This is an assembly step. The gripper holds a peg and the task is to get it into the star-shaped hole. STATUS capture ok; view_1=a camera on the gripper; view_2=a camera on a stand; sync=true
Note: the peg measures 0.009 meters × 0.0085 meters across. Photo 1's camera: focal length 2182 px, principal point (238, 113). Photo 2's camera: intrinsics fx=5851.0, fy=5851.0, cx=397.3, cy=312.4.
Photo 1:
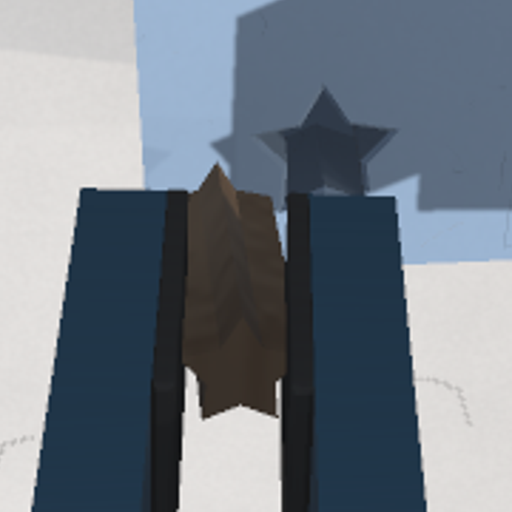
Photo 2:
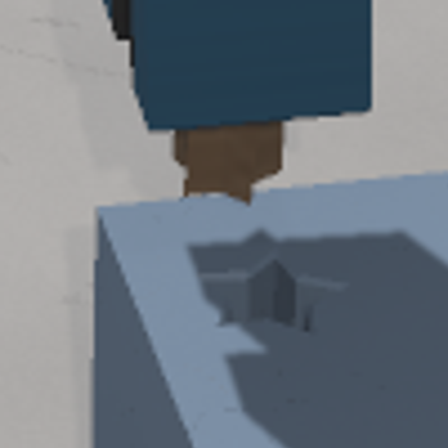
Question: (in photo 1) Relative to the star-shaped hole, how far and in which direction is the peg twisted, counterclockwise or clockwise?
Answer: It's twisted 3° clockwise.
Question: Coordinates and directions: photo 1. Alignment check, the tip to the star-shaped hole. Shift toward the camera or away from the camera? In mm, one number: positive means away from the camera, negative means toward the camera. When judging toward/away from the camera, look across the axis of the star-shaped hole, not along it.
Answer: -1.3
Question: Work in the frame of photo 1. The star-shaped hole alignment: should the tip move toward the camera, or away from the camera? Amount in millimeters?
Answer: 1.3 mm toward
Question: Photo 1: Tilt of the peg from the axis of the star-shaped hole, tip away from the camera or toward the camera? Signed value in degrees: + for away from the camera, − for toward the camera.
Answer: 1
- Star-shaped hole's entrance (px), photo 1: (324, 154)
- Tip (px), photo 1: (215, 212)
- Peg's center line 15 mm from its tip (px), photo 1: (230, 305)
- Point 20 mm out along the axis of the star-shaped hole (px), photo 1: (342, 278)
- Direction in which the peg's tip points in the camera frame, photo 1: [-0.08, -0.42, 0.90]
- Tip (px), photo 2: (223, 174)
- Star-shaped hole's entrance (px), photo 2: (270, 293)
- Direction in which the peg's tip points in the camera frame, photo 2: [-0.09, 0.81, 0.59]
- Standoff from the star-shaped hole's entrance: 5.7 mm
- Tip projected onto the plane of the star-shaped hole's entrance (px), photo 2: (221, 234)
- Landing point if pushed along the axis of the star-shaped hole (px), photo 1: (214, 179)
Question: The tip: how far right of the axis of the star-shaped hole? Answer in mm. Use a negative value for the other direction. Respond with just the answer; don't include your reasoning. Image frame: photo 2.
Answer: -4.2
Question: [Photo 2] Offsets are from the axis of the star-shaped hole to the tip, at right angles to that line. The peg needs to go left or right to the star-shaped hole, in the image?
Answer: Right
